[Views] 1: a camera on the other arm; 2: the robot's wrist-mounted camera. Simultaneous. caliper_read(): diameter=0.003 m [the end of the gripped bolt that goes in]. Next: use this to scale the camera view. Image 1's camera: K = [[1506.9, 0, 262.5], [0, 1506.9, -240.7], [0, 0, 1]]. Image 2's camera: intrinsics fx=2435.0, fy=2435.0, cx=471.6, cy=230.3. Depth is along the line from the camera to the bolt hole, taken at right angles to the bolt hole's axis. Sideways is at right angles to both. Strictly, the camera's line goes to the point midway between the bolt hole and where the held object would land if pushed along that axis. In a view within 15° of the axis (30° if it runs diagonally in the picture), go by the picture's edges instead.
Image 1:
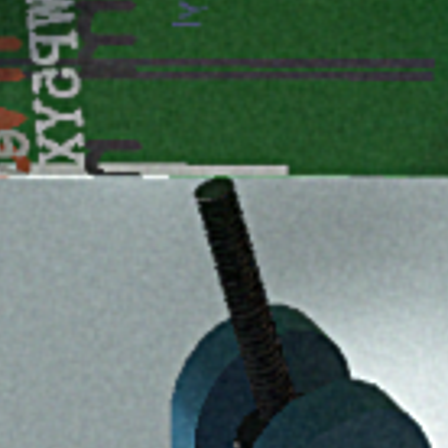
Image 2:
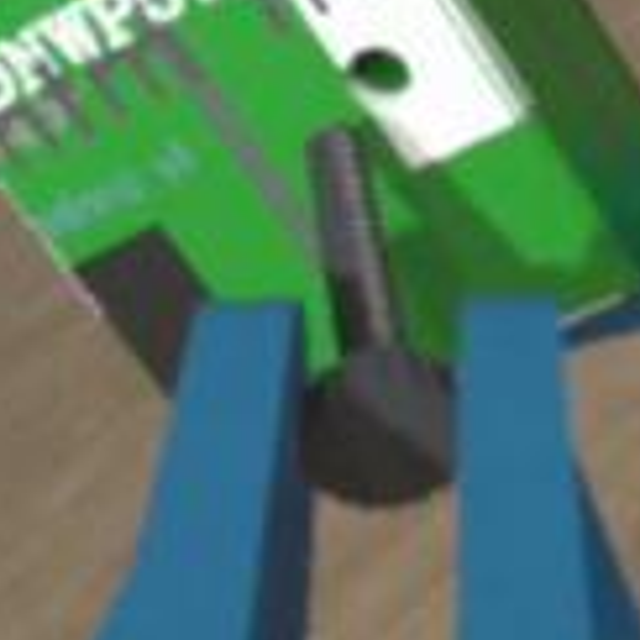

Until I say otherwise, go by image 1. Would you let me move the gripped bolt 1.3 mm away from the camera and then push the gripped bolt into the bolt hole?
Not yet. That move goes the wrong way. Tilt the gripped bolt's tail end 14° left and 12° away from the camera, pivoting on its leading end. Shift the gripped bolt 1.3 mm toward the camera. Then slide it straight in.
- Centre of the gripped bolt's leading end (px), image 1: (213, 186)
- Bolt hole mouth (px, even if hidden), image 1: (209, 128)
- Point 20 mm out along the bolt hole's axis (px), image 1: (215, 362)
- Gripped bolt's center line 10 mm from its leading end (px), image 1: (251, 316)
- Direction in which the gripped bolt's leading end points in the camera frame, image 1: [-0.26, -0.95, -0.18]
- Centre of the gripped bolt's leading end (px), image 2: (334, 145)
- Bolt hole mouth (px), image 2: (378, 76)
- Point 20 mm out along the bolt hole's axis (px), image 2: (290, 299)
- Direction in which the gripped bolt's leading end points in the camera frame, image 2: [-0.15, -0.61, 0.78]
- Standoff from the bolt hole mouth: 5.7 mm
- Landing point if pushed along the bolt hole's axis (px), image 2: (357, 88)
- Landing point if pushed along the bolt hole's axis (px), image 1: (211, 117)
